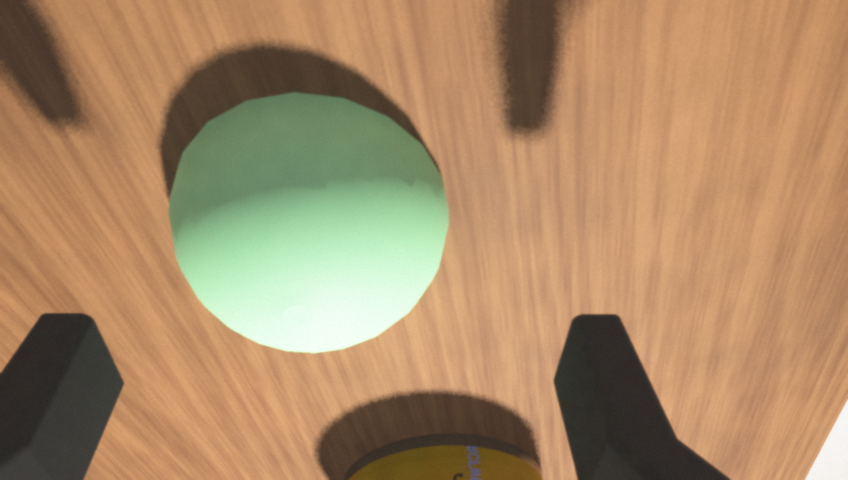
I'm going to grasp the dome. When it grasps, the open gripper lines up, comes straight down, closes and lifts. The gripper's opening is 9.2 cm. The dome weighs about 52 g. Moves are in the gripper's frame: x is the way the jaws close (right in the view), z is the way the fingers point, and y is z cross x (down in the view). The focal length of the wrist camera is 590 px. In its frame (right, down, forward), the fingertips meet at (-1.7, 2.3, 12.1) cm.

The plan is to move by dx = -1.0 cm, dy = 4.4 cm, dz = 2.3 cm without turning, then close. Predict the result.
The fingers miss it, and close on air.

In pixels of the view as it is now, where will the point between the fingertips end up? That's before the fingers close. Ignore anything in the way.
(317, 386)
